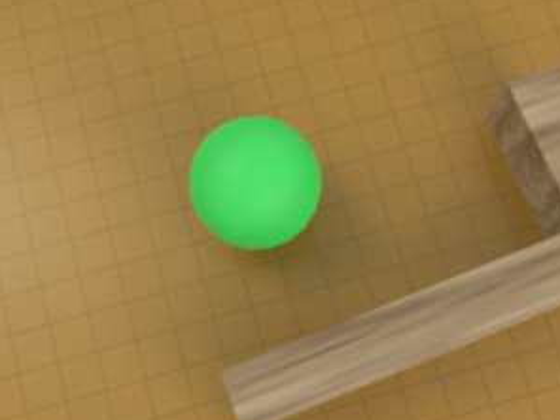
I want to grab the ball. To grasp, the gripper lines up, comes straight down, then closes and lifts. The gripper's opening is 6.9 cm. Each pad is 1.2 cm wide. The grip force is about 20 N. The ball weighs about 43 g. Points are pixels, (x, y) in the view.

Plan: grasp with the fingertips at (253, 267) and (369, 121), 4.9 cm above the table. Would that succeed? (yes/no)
no
